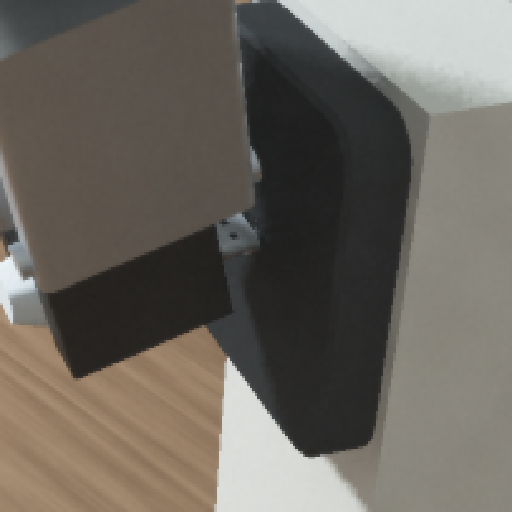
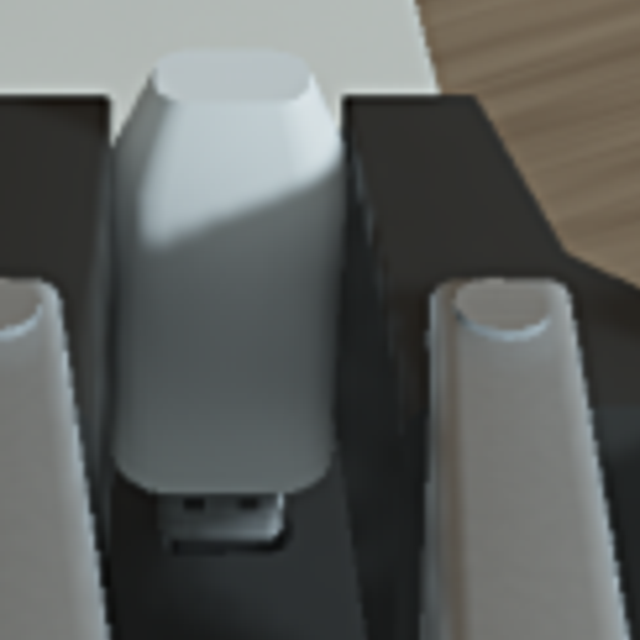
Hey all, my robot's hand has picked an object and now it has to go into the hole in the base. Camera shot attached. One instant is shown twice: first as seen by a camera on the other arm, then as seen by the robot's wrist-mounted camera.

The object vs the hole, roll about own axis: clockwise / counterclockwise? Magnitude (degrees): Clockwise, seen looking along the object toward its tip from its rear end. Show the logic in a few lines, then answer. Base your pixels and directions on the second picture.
Across its tip, its midline runs from [159, 525] to [280, 526]
Matched to the hole, that would run from [159, 528] to [279, 523]
So it's rolled about 3° clockwise
So: Clockwise, 3 degrees
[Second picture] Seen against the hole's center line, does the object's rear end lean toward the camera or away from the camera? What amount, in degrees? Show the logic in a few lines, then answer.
Tip at [219, 526]
30 mm back along its center line: [229, 168]
If it were straight, that would be at [228, 204]
The difference has a component of 37.4 px away from the camera
At about 11.91 px/mm, that's 37.4 / 11.91 = 3.1 mm
Its rear end leans asin(3.1 / 30) = 6° that way, so its tip points toward the camera
So: Away, 6 degrees
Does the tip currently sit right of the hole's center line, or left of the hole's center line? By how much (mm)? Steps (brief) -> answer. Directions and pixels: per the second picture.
Tip at [219, 526], hole at [227, 533]
Gap along the axis ≈ 0.3 mm
Pushed straight in, it lands at [219, 528]
Its miss has a component of 7.6 px left
Scale that way ≈ 14.76 px/mm
Offset = 7.6 / 14.76 = 0.5 mm
So: Left, 0.5 mm
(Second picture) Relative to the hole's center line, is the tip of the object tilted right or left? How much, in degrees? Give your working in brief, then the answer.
Tip at [219, 526]
30 mm back along its center line: [229, 168]
If it were straight, that would be at [228, 204]
The difference has a component of 0.3 px right
At about 16.47 px/mm, that's 0.3 / 16.47 = 0.0 mm
Its rear end leans asin(0.0 / 30) = 0° that way
So: 0 degrees
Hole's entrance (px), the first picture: [251, 226]
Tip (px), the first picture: [250, 230]
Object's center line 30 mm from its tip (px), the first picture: [49, 283]
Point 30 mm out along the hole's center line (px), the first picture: [50, 261]
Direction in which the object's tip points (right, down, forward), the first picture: [0.95, -0.27, 0.13]
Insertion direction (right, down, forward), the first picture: [0.96, -0.20, 0.21]
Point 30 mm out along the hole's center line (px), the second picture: [236, 211]
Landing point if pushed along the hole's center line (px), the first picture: [252, 230]
